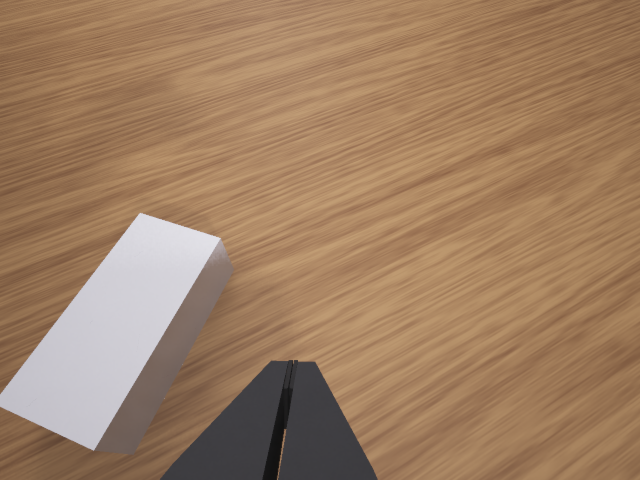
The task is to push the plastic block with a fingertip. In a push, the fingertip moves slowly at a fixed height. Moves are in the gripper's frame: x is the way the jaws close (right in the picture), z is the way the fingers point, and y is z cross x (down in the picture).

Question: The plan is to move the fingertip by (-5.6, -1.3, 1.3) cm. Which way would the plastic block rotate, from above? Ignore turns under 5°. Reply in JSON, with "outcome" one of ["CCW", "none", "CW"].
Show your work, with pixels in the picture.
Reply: The push goes from (293, 378) to (136, 319).
In the picture, it goes mostly left.
The center of mass is at (137, 323). Projected to the push's height, it's at (126, 315).
The push's line passes through the center of mass.
Pushing left, through the center of mass, slides it with almost no turn.
Answer: {"outcome": "none"}
